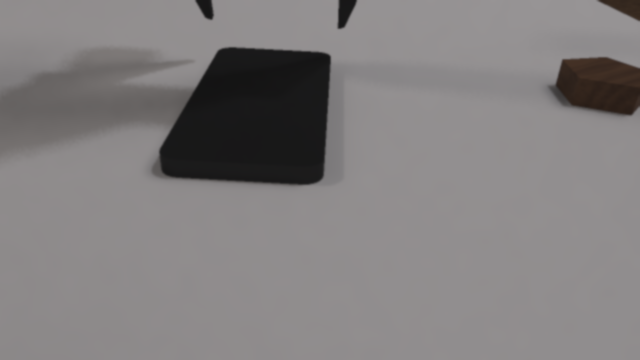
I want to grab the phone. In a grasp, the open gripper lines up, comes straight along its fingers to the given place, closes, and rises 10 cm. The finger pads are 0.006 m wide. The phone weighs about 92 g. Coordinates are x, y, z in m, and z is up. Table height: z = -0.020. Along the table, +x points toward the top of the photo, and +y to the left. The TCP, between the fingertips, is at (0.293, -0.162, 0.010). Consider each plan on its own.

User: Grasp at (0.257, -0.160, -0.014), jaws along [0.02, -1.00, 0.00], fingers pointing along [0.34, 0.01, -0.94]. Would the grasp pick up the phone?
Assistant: Yes

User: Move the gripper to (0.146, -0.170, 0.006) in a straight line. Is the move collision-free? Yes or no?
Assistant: Yes

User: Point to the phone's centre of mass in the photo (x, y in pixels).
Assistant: (261, 102)

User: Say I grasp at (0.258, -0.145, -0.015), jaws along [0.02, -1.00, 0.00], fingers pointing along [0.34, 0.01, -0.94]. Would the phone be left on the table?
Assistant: Yes

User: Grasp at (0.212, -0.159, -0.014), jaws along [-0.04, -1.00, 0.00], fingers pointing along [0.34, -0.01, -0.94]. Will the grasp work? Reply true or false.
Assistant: true

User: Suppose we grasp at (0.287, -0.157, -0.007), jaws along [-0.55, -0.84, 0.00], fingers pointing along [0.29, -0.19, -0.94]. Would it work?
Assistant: No
